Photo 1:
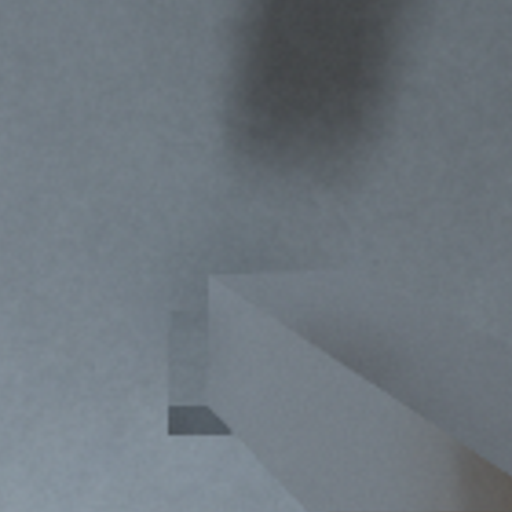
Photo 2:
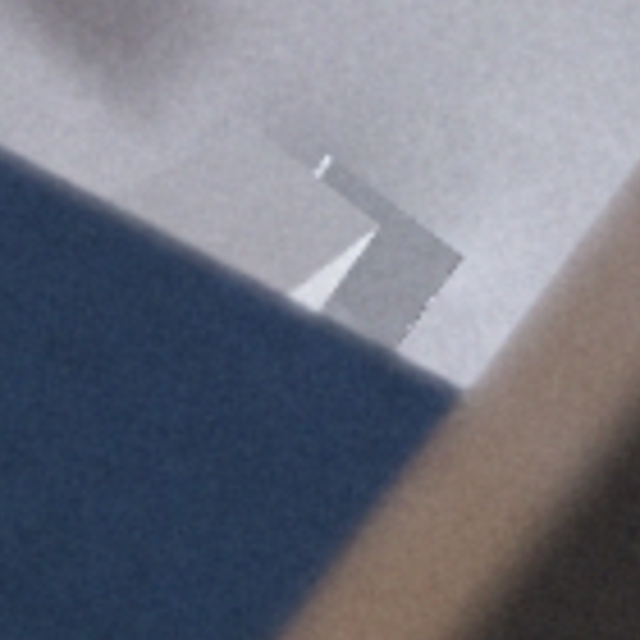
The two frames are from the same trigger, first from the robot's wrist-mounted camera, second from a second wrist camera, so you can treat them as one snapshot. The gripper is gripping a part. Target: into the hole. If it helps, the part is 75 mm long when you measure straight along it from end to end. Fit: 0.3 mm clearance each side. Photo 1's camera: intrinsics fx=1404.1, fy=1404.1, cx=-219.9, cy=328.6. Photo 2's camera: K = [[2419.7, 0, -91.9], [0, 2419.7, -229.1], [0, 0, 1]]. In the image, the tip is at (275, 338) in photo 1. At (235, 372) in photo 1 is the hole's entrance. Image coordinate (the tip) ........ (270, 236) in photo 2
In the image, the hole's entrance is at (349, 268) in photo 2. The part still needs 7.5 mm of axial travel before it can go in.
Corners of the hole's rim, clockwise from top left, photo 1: (169, 310), (304, 306), (299, 432), (167, 435)
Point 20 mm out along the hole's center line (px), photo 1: (301, 453)
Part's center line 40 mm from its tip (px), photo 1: (499, 497)
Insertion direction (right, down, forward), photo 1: [0.09, -0.25, 0.97]
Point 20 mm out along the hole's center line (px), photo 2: (273, 357)
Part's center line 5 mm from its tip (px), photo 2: (246, 252)
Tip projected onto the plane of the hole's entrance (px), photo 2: (298, 208)
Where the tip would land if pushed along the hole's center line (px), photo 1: (251, 314)
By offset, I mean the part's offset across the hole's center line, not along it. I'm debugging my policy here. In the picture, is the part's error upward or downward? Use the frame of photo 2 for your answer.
Upward
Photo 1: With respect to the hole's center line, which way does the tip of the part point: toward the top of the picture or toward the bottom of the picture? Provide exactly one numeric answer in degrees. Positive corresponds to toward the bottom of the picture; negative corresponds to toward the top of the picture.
4
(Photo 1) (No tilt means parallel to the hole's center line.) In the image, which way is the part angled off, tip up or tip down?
Tip down
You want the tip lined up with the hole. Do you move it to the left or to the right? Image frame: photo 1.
Left
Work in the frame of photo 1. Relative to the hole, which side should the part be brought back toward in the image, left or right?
Left
